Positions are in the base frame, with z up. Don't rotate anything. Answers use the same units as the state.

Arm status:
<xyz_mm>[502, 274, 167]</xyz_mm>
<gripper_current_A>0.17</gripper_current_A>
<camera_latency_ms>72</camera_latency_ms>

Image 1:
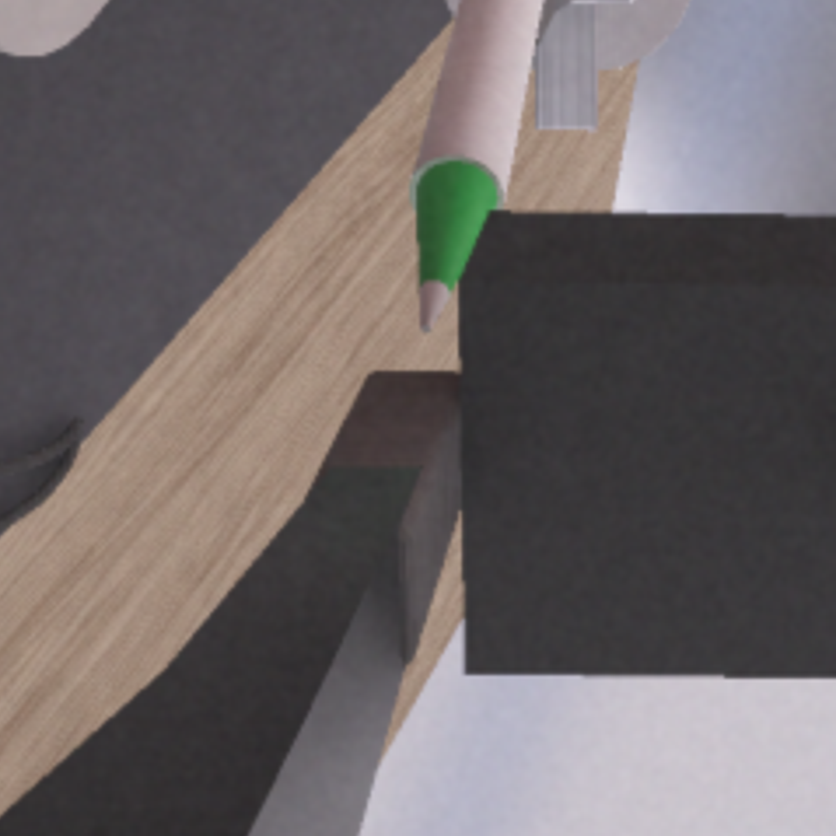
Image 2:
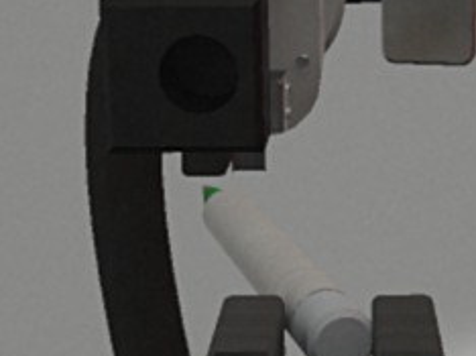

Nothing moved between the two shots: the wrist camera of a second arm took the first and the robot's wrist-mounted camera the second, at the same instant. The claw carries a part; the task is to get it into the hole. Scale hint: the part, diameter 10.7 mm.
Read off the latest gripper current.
0.17 A

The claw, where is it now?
[502, 274, 167]
